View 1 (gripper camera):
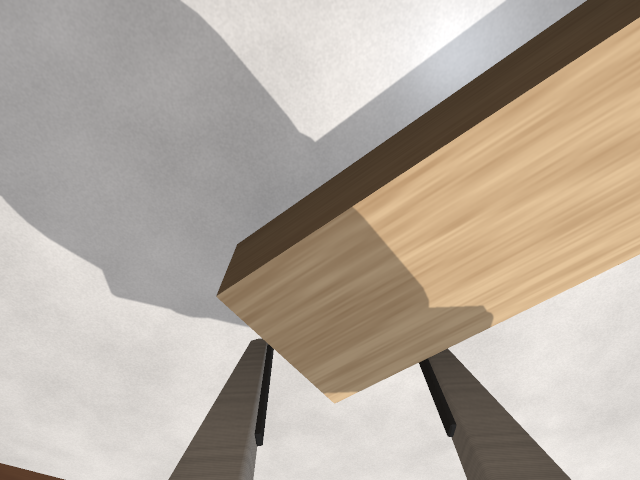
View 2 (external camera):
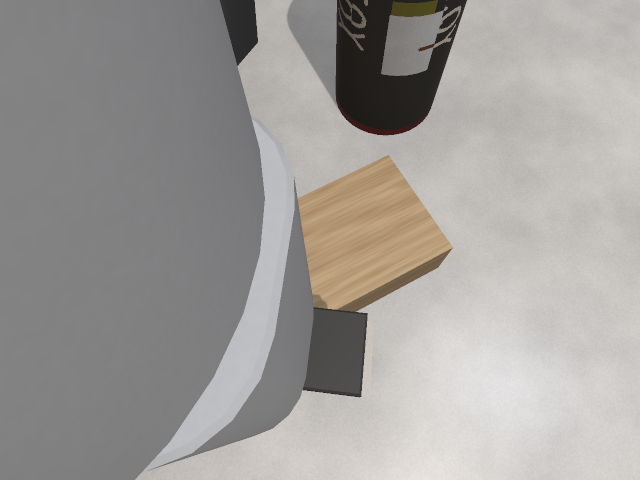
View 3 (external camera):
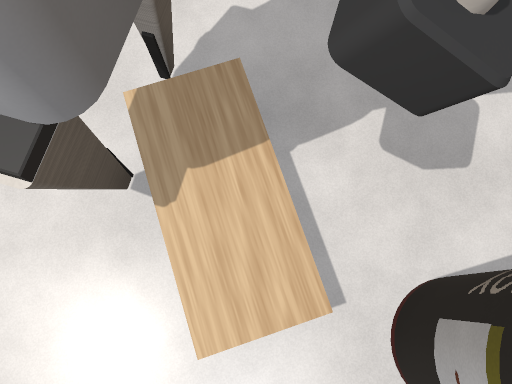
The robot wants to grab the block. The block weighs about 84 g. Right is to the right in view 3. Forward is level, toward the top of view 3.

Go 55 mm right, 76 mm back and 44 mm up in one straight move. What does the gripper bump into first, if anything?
The block
